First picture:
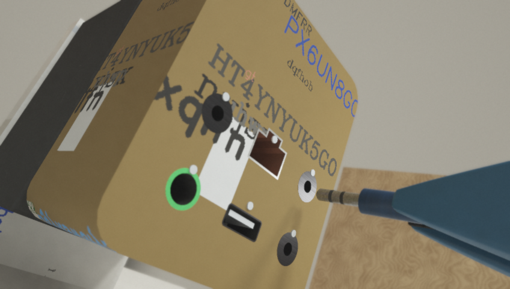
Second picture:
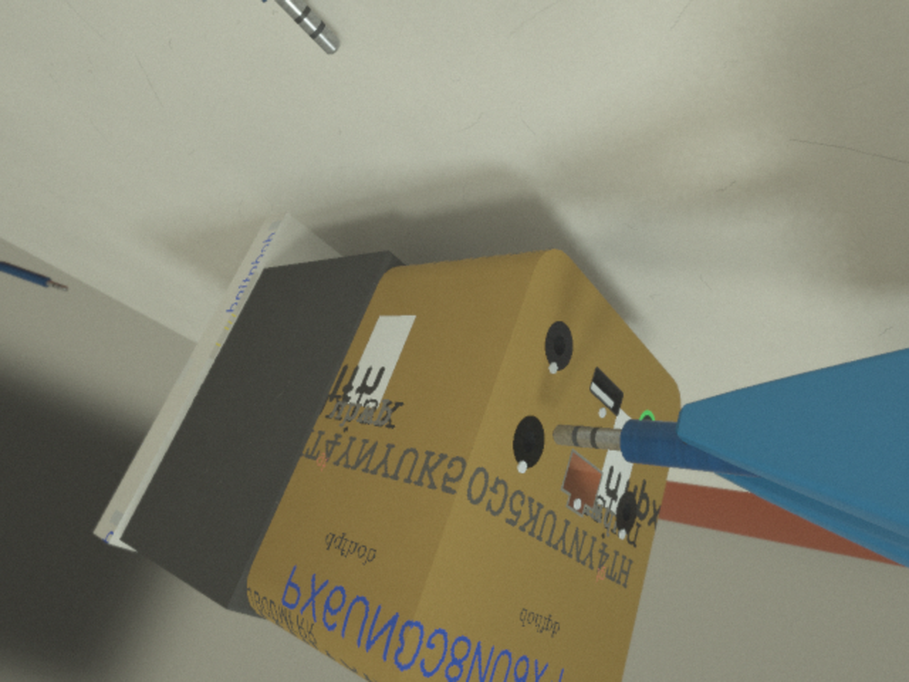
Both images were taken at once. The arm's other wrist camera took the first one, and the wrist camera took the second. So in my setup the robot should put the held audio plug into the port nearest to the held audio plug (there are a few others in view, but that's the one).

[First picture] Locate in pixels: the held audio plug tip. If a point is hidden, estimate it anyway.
[318, 194]
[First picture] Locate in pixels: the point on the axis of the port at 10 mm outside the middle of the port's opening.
[336, 189]
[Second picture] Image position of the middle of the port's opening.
[529, 441]
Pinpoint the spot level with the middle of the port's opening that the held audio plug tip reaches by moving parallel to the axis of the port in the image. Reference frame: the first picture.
[304, 192]
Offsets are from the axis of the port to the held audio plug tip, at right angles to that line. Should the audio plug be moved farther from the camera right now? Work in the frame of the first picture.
Yes
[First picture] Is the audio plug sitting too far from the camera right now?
No
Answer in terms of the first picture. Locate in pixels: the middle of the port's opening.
[307, 186]
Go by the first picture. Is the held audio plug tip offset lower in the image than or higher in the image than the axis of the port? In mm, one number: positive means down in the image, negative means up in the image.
+2
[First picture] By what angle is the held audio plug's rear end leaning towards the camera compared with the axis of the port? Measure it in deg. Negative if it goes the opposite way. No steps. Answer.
-2
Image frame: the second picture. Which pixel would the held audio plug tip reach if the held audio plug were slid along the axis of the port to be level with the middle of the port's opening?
[533, 431]
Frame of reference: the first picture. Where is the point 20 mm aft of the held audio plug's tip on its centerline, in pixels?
[386, 204]
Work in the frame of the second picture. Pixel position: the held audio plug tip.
[556, 434]
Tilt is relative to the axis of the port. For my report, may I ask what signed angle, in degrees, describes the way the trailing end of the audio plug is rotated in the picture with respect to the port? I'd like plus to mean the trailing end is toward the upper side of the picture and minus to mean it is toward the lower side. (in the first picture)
-2°
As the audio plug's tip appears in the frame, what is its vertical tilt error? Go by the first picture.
Tip tilted up
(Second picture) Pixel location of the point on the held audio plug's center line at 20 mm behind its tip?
[667, 444]
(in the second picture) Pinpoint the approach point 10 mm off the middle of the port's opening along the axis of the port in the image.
[578, 449]
